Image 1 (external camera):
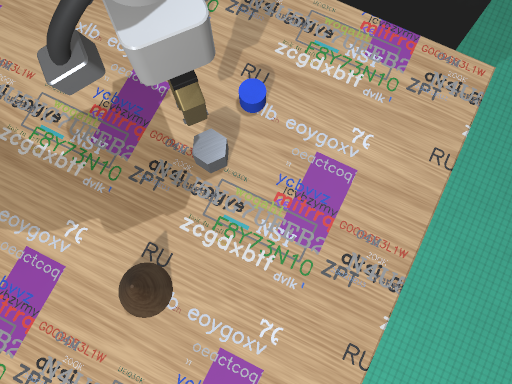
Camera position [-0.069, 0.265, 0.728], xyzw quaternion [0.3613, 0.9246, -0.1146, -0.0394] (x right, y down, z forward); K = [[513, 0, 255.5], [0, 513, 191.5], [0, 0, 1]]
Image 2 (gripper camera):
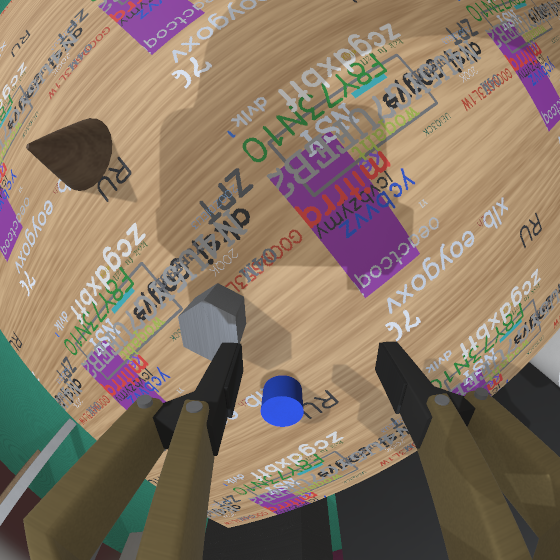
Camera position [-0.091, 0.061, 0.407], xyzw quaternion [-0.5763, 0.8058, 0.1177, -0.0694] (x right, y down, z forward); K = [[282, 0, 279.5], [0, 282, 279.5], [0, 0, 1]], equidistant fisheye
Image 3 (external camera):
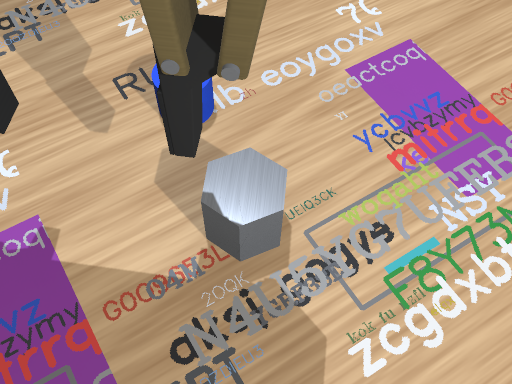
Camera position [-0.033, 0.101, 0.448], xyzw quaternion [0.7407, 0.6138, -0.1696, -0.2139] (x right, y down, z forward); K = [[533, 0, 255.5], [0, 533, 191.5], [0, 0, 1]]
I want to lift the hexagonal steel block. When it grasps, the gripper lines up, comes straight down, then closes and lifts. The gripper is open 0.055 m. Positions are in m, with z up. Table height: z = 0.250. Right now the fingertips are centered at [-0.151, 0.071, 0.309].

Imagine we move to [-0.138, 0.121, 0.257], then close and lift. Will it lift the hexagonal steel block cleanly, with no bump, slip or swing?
Yes.
